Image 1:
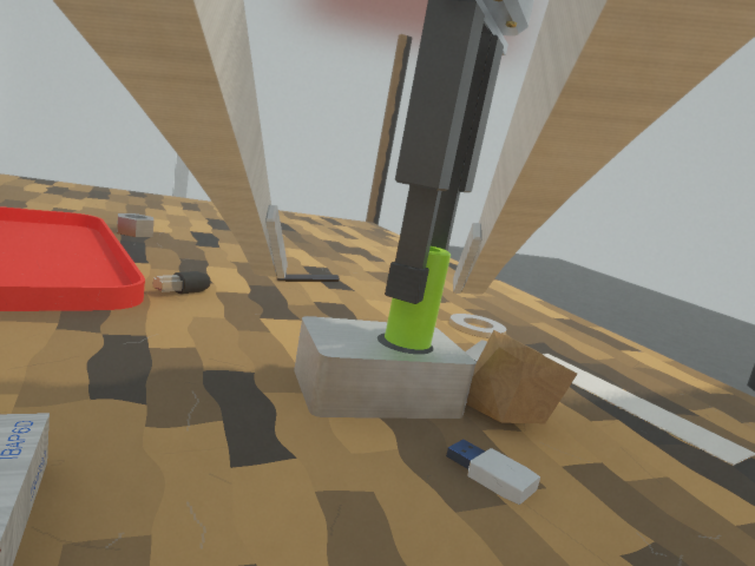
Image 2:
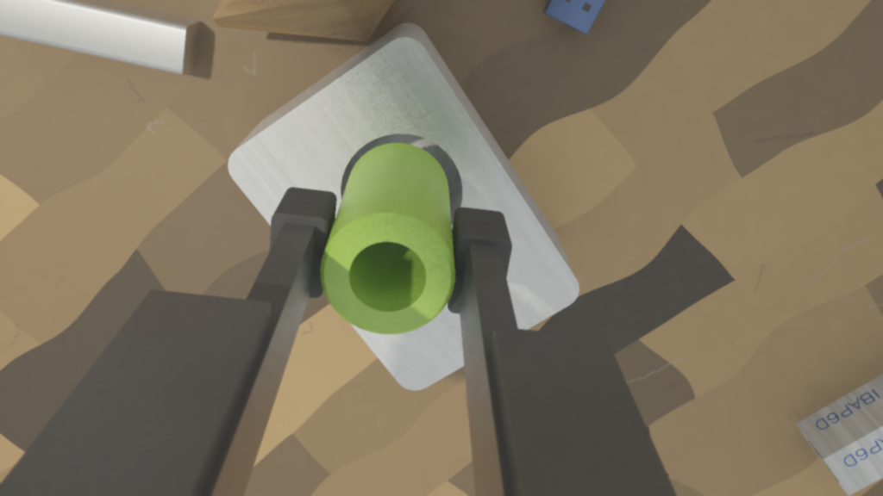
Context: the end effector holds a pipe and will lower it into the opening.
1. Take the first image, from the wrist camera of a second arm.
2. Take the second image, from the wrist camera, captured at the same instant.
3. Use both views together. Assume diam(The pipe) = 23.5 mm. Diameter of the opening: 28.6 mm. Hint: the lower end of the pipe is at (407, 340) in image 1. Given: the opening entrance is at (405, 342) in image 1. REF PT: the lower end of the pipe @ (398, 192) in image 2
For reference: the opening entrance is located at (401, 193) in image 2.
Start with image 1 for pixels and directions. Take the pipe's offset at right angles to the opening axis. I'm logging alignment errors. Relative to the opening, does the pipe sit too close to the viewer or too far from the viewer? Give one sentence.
It sits too far from the viewer.
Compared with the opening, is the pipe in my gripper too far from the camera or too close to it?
It's too far from the camera.
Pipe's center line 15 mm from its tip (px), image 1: (413, 311)
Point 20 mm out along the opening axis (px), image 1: (413, 304)
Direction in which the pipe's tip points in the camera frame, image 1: [-0.18, 0.96, 0.22]
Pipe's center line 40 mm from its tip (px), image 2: (389, 261)
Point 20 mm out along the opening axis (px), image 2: (398, 223)
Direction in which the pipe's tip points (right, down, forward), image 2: [-0.02, -0.39, 0.92]
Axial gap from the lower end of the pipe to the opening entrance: 1.3 mm
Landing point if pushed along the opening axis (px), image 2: (398, 190)
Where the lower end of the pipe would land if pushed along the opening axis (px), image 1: (407, 342)
